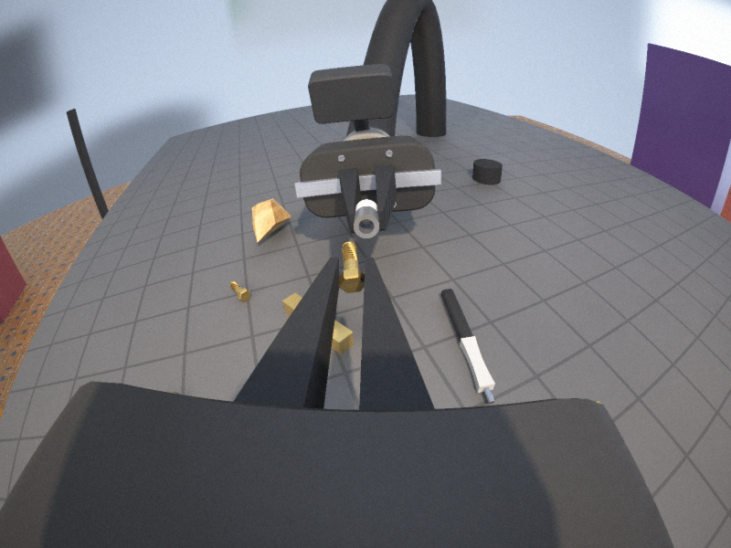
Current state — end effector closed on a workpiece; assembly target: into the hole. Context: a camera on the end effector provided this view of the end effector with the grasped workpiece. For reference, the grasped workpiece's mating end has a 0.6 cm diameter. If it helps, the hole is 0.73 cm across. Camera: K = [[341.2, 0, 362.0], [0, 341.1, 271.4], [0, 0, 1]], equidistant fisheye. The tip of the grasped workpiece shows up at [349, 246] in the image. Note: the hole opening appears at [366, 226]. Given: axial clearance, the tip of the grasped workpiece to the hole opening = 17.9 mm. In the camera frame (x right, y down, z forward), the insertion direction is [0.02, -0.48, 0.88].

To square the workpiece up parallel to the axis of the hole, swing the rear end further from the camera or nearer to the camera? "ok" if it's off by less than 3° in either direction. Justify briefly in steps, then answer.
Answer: If it were straight, the workpiece would be seen about 25° from end-on
It's seen about 43° from end-on
Its rear end leans 43 - 25 = 18° further from the camera, so its tip points nearer to the camera
=> Nearer
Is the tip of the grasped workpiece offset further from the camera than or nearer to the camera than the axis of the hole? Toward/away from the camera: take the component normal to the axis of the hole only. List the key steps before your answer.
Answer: Tip at [349, 246], hole at [366, 226]
Gap along the axis ≈ 17.9 mm
Pushed straight in, it lands at [351, 230]
Its miss has a component of 5.2 px further from the camera
Scale that way ≈ 2.01 px/mm
Offset = 5.2 / 2.01 = 2.6 mm
=> Further
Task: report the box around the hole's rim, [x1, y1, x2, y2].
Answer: [358, 219, 374, 233]
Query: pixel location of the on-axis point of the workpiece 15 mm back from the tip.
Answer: [351, 272]
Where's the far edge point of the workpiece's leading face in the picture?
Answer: [348, 251]
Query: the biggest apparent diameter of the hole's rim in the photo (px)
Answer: 16
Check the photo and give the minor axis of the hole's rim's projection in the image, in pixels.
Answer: 15
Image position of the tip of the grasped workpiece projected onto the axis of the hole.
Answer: [365, 242]
